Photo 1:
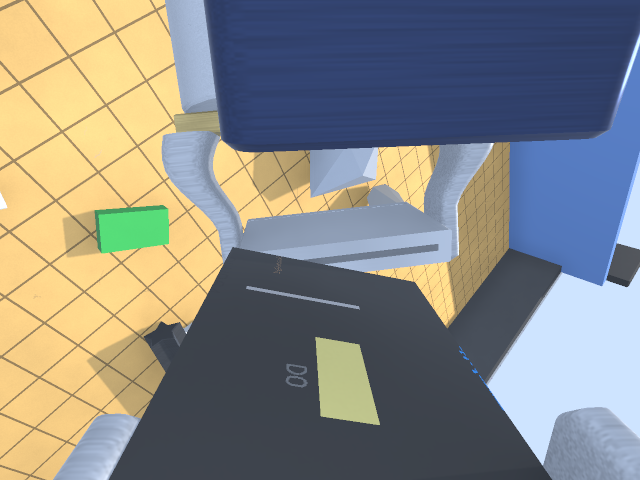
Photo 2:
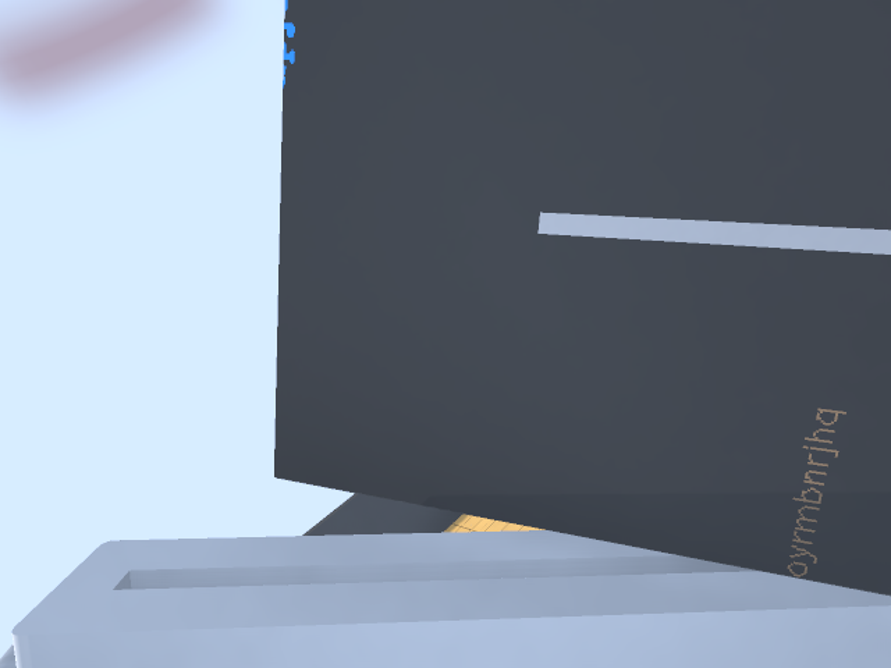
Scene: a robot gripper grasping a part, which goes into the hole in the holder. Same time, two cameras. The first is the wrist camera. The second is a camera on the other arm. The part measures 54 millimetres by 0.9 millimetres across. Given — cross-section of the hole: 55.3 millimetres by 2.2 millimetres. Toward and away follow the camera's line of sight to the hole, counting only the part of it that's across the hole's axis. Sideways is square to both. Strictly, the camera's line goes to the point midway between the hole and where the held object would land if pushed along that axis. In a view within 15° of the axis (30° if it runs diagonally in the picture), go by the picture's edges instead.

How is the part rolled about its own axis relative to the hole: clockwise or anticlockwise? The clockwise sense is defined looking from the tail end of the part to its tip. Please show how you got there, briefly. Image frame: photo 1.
Across its tip, its midline runs from (237, 249) to (409, 282)
Matched to the hole, that would run from (237, 274) to (413, 257)
So it's rolled about 18° clockwise
So: clockwise
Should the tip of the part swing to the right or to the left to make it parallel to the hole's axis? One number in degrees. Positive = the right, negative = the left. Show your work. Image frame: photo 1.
Tip at (325, 265)
50 mm back along its center line: (345, 385)
If it were straight, that would be at (364, 384)
The difference has a component of 18.3 px to the left
At about 6.24 px/mm, that's 18.3 / 6.24 = 2.9 mm
Its tail end leans asin(2.9 / 50) = 3° that way, so its tip points to the right
So: -3
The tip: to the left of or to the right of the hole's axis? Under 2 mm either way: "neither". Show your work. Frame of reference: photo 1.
Tip at (325, 265), hole at (347, 258)
Gap along the axis ≈ 1.8 mm
Pushed straight in, it lands at (324, 263)
Its miss has a component of 23.0 px to the left
Scale that way ≈ 3.4 px/mm
Offset = 23.0 / 3.4 = 6.8 mm
So: left
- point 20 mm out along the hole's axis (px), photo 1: (362, 287)
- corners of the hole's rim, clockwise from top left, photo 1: (253, 265), (437, 243), (437, 250), (254, 272)
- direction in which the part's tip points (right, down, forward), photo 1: [-0.03, -0.31, 0.95]
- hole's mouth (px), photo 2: (506, 568)
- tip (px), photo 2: (593, 537)
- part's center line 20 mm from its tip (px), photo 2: (627, 274)
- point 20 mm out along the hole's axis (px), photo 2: (515, 300)
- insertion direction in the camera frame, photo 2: [-0.01, 0.99, 0.16]
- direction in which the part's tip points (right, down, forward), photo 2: [-0.07, 0.99, 0.15]
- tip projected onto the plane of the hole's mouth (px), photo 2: (592, 559)
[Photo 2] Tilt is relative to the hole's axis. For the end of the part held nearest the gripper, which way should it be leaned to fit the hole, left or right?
left
